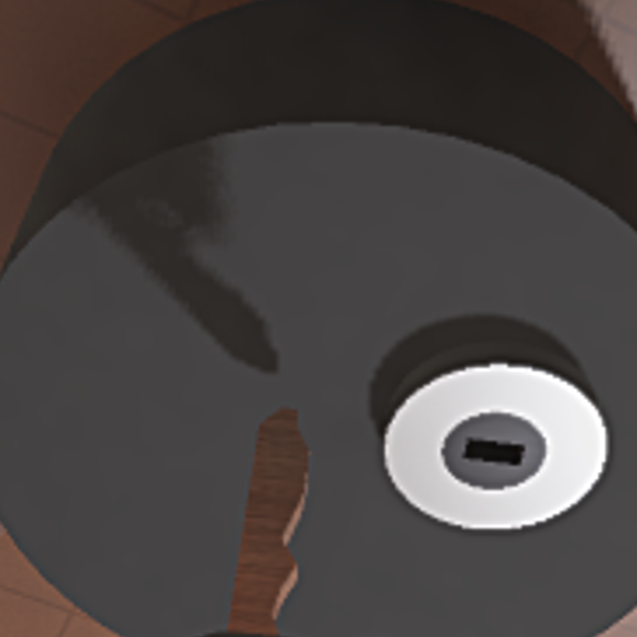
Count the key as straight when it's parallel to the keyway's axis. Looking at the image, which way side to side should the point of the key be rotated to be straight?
Left

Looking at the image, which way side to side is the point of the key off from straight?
Right

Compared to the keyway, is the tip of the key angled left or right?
Right.

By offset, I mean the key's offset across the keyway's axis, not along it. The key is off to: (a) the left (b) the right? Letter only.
a

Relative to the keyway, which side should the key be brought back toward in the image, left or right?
Right

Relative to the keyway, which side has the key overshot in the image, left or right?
Left

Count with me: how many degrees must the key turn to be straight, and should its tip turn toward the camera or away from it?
6 degrees, away from the camera.

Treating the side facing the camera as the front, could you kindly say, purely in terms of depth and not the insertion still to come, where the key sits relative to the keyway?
In front of it

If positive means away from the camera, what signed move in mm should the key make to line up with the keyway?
+5 mm
